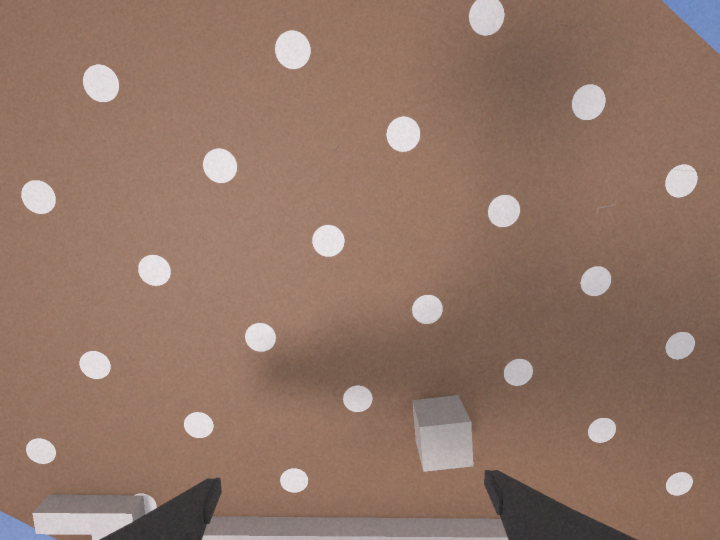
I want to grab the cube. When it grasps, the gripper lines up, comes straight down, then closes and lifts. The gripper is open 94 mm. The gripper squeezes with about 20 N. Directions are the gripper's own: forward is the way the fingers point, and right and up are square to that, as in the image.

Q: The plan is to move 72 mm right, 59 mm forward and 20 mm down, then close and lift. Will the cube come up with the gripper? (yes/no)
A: yes

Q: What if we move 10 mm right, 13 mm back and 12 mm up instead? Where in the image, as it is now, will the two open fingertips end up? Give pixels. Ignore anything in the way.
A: [237, 480] and [528, 471]

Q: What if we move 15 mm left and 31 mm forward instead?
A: [206, 432] and [426, 426]

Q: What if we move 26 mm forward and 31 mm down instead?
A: [245, 502] and [461, 496]

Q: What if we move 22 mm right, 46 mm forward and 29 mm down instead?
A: [300, 466] and [496, 460]

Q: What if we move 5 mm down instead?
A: [222, 496] and [483, 489]

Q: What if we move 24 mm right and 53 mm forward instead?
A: [305, 403] and [500, 398]

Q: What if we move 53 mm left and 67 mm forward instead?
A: [153, 392] and [340, 387]

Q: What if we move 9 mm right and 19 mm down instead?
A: [252, 528] and [506, 520]
